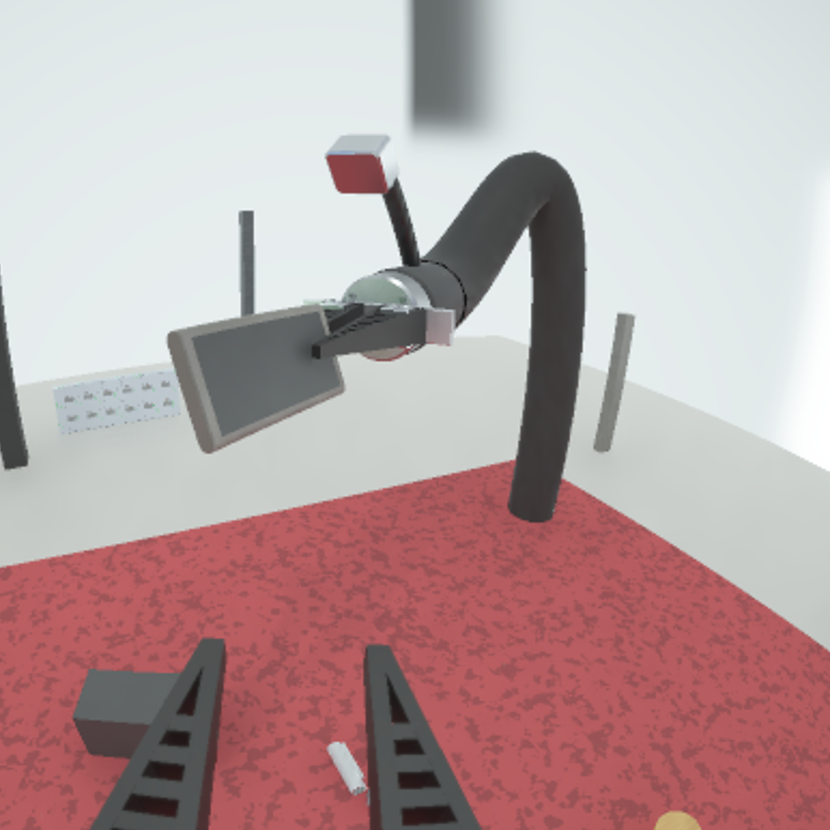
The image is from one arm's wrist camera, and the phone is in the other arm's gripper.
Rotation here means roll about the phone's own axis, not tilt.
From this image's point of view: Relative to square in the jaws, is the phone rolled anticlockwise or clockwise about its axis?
anticlockwise
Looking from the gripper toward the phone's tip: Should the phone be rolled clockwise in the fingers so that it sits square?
no
